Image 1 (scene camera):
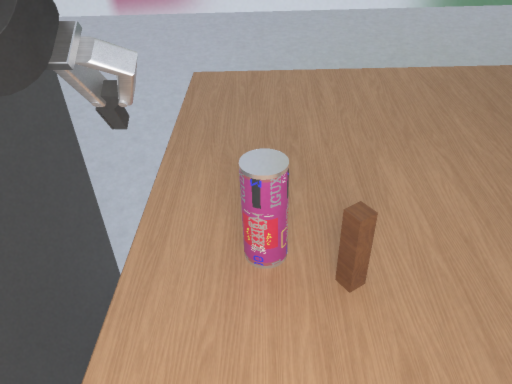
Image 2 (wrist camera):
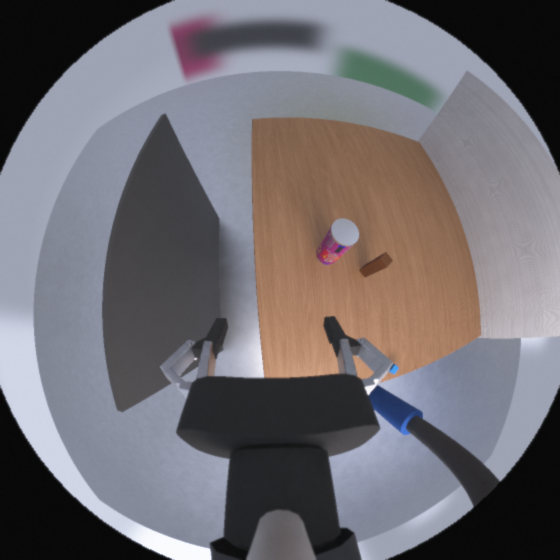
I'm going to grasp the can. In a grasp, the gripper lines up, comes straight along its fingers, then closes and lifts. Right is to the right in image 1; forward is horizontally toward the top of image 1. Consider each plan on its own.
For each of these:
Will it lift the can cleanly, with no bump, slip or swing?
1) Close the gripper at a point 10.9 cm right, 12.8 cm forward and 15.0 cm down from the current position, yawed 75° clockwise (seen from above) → No
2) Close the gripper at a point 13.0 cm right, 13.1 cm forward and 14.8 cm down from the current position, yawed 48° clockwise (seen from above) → Yes
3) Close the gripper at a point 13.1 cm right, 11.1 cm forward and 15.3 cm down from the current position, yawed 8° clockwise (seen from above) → No
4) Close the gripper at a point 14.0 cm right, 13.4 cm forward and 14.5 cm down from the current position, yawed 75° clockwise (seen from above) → Yes
